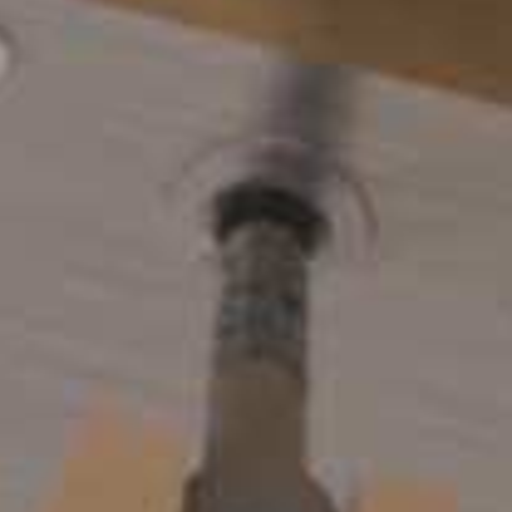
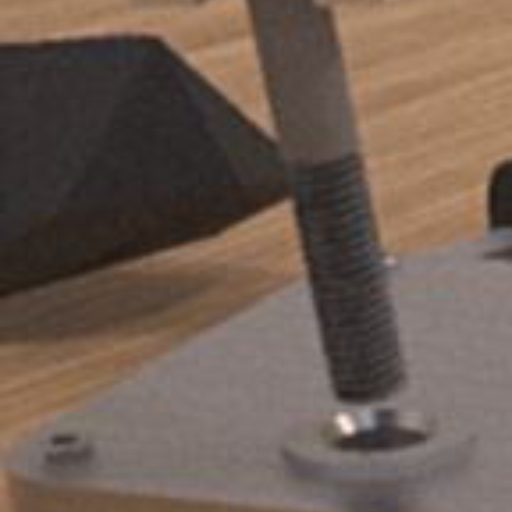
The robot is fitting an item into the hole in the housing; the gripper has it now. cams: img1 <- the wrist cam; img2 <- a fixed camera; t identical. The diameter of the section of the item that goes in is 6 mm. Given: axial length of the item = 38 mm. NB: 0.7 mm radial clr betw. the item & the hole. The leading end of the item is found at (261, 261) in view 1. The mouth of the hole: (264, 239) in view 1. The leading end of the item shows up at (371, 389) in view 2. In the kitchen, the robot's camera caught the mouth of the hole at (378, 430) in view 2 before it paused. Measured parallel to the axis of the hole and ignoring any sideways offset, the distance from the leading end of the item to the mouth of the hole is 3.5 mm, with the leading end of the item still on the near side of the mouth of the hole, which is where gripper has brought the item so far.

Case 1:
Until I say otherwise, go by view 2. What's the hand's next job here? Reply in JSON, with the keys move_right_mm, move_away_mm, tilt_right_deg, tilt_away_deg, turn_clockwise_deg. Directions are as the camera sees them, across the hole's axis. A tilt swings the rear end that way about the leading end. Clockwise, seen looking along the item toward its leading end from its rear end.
{"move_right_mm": 0.3, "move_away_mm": 0.3, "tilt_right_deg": 7, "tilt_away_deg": 4, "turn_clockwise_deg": 0}
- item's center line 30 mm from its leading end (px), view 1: (253, 498)
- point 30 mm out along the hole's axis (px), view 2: (351, 53)
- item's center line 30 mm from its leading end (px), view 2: (292, 18)
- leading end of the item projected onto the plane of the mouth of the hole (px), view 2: (374, 431)
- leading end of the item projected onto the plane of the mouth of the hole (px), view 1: (267, 235)
